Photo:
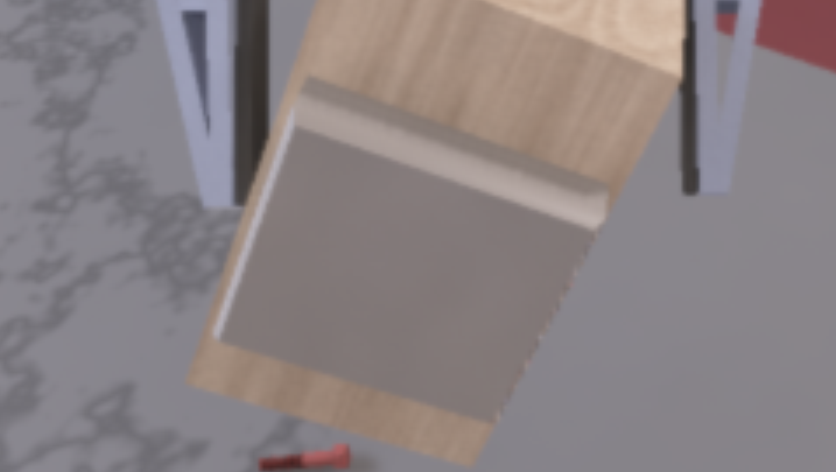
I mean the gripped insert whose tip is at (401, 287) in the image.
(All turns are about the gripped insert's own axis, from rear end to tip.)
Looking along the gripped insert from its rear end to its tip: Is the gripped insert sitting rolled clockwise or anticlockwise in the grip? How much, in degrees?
26 degrees anticlockwise

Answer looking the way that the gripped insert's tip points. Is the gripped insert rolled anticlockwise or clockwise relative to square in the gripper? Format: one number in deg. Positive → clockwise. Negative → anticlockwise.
-26

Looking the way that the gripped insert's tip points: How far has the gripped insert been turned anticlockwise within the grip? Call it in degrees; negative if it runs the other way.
+26
